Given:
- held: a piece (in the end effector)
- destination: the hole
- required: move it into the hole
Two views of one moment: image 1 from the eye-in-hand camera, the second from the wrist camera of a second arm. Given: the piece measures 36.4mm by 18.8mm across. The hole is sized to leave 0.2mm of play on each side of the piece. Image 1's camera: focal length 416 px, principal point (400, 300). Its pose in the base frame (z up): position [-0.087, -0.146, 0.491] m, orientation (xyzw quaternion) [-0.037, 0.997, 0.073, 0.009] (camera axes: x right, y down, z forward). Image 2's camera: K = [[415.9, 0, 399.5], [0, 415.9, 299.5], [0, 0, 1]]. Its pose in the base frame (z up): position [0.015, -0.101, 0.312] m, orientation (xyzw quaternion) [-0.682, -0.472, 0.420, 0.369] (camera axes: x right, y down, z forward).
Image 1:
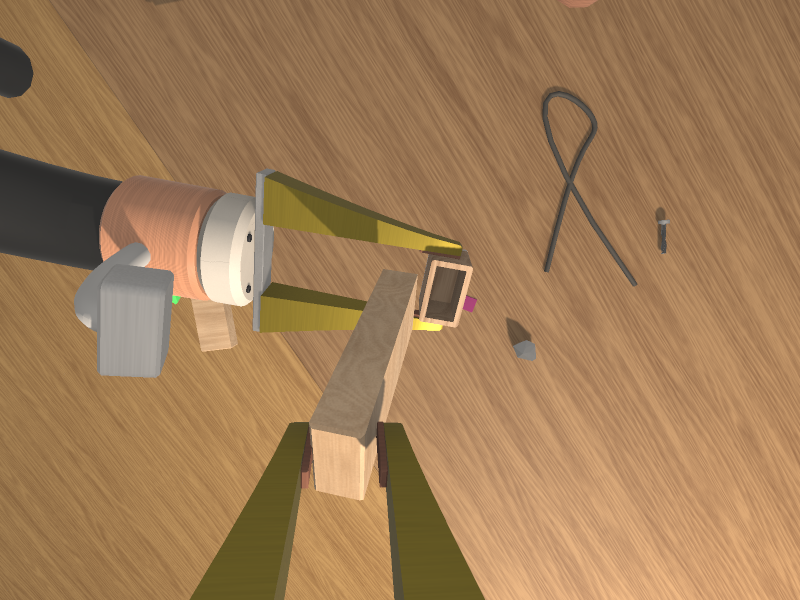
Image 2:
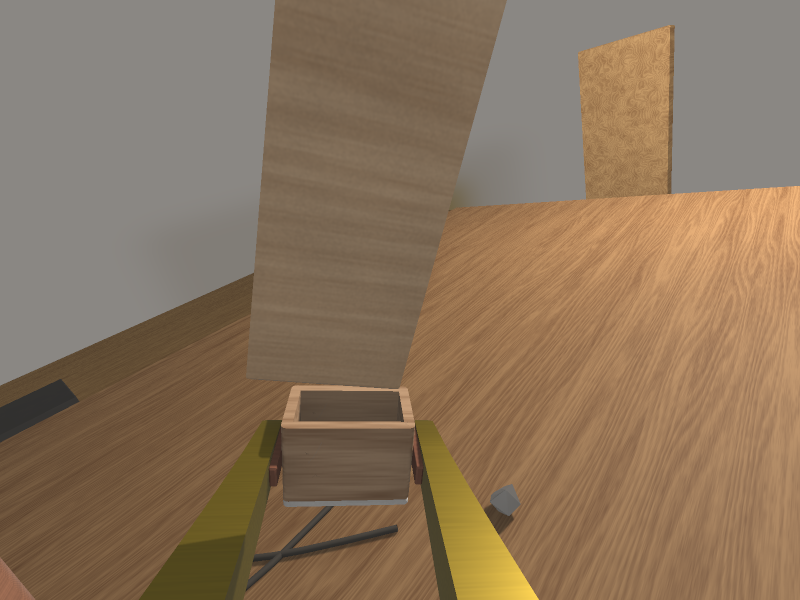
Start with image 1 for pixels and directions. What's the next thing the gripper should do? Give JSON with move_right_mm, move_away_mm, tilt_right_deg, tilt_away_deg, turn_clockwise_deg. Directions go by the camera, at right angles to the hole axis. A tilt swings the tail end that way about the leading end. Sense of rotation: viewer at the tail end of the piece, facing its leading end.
{"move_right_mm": 27.7, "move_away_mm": 13.0, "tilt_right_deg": 9, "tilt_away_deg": -6, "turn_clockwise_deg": 5}

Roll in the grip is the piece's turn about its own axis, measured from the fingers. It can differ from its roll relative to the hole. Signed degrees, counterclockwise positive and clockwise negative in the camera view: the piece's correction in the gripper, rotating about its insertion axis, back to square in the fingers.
-2°

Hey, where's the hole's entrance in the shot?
(445, 295)

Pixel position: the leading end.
(398, 298)

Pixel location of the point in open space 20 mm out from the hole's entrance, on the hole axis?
(447, 309)

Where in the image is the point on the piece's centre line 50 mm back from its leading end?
(377, 355)

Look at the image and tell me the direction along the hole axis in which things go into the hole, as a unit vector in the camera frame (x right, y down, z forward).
[0.04, -0.43, 0.90]

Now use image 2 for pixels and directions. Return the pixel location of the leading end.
(324, 364)

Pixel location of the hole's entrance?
(349, 405)

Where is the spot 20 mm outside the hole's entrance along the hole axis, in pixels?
(351, 354)

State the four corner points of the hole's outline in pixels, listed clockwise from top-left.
(300, 390), (398, 391), (404, 421), (293, 421)

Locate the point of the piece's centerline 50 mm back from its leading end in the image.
(359, 169)

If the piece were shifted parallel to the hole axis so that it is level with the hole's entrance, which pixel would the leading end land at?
(323, 464)

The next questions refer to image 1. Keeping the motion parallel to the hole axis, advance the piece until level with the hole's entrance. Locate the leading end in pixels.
(401, 277)

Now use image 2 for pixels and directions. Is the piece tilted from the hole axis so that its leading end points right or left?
left

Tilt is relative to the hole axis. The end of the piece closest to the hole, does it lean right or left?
It leans left.
